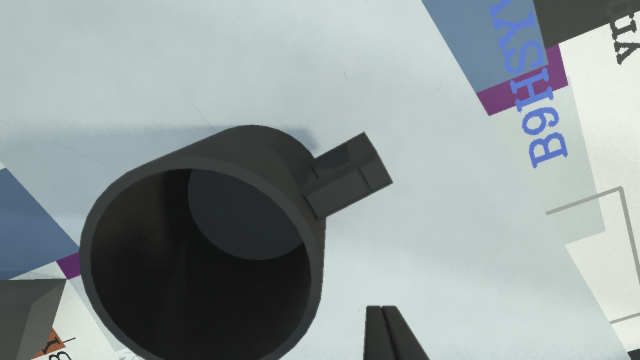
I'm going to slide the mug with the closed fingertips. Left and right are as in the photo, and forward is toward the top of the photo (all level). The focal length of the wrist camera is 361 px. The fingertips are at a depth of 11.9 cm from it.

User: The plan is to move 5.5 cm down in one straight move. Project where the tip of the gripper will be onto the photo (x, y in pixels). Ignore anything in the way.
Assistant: [366, 242]

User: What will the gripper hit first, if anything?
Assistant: Nothing

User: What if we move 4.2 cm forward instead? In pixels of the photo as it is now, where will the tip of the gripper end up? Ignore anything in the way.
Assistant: [387, 190]

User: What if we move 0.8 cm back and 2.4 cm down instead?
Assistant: [372, 292]

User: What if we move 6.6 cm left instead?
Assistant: [181, 307]
